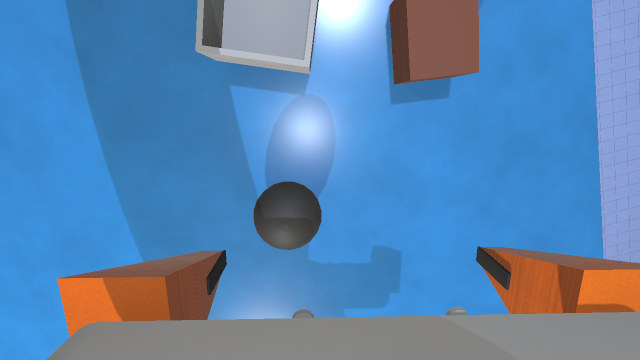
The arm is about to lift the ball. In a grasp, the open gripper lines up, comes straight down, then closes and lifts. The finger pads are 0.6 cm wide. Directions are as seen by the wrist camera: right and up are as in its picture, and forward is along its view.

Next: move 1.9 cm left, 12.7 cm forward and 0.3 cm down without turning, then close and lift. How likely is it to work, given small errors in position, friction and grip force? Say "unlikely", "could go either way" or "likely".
could go either way
